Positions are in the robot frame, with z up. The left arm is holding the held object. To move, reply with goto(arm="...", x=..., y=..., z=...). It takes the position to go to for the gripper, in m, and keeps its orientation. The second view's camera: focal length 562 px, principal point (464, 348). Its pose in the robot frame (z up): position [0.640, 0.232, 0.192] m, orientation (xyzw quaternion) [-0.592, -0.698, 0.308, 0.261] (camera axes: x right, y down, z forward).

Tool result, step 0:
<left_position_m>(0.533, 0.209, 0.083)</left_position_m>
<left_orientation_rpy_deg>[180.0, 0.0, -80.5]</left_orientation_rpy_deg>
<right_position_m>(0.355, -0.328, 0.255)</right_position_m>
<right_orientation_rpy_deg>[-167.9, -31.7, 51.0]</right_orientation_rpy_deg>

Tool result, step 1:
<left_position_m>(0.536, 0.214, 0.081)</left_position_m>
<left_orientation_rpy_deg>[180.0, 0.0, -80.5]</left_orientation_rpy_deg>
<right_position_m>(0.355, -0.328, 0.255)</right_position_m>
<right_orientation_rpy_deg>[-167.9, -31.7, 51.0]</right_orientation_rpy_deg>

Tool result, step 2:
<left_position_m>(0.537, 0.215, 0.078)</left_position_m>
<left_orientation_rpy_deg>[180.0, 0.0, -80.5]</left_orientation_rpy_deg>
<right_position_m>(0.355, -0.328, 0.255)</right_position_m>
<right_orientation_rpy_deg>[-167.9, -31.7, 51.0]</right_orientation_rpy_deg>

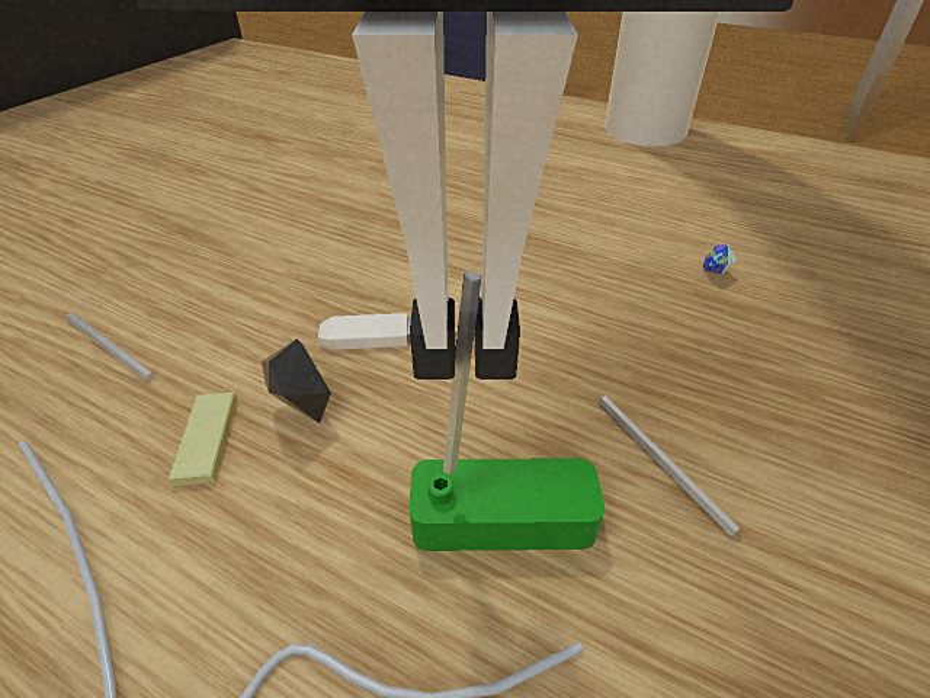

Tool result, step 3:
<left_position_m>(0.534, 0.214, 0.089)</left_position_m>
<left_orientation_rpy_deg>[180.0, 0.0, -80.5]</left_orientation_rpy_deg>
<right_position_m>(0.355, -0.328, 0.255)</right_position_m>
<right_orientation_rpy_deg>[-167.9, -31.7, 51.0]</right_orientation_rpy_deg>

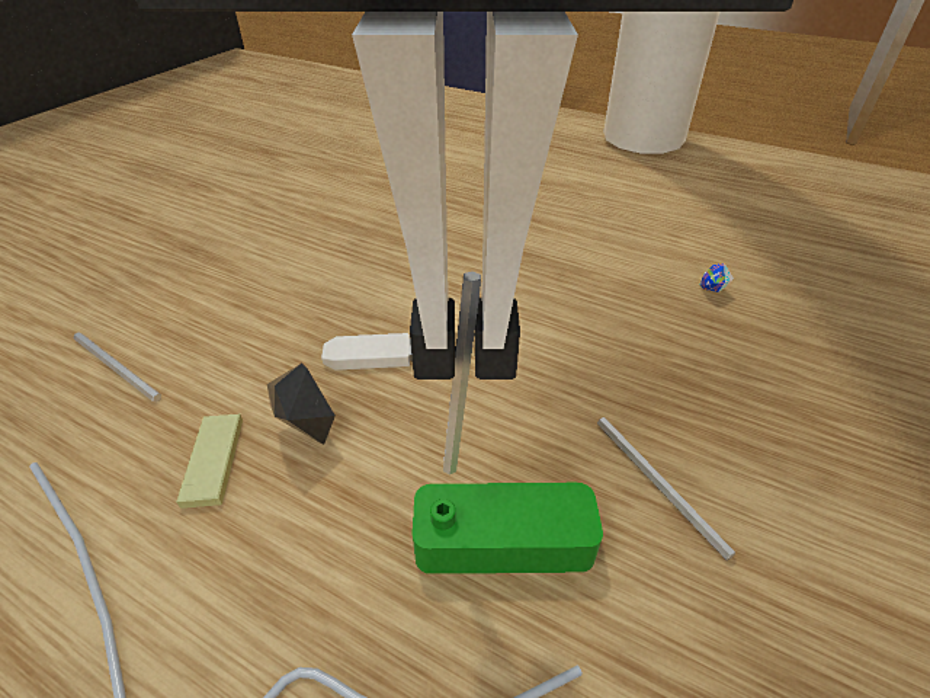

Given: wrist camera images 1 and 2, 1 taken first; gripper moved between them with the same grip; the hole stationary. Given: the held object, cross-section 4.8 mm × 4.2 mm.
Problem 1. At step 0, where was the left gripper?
(0.533, 0.209, 0.083)
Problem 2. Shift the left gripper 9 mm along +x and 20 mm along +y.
goto(arm="left", x=0.543, y=0.234, z=0.089)
